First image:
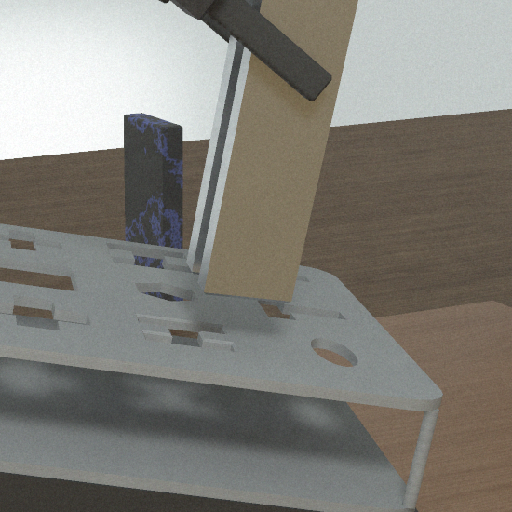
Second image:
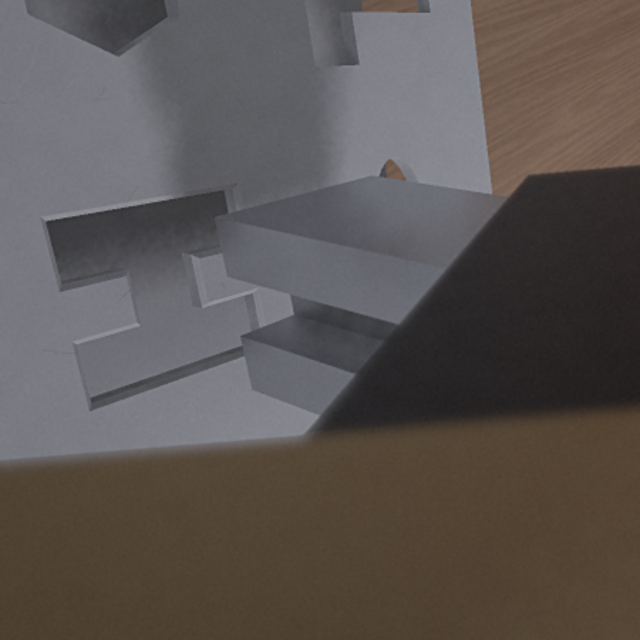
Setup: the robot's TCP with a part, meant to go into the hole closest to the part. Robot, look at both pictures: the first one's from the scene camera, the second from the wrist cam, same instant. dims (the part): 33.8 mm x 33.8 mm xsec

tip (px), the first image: [237, 284]
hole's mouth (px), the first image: [186, 332]
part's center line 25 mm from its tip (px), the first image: [249, 222]
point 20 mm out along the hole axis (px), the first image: [195, 282]
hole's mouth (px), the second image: [169, 289]
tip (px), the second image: [310, 276]
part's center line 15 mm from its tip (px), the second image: [361, 289]
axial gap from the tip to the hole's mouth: 21 mm
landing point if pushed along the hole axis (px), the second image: [245, 267]
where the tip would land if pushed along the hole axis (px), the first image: [226, 337]
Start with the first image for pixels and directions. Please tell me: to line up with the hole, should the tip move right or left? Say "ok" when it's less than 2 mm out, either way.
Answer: left
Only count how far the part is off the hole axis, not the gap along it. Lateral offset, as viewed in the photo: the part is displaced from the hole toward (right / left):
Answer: Right
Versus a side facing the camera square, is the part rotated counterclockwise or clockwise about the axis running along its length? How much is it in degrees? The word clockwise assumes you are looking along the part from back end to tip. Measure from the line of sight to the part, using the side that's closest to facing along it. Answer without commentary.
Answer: 16.5 deg counterclockwise
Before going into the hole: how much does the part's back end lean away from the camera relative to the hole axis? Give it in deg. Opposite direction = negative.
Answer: -4.6
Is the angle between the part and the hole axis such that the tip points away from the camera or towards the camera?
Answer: away
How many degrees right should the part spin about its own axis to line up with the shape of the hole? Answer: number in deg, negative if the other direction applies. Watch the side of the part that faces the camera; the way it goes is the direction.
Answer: -3.6
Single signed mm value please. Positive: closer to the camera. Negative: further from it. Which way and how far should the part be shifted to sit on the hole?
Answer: 4
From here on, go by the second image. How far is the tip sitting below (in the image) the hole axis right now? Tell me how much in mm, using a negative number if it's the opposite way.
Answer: -7
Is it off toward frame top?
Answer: Yes
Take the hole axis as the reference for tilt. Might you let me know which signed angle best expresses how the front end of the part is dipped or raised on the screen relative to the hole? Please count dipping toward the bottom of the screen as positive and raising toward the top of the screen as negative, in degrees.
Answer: -4.4°
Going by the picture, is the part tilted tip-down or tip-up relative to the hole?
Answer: tip-up
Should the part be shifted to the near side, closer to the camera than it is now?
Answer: Yes
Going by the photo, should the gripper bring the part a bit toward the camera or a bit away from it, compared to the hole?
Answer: A bit toward the camera, 14 mm.
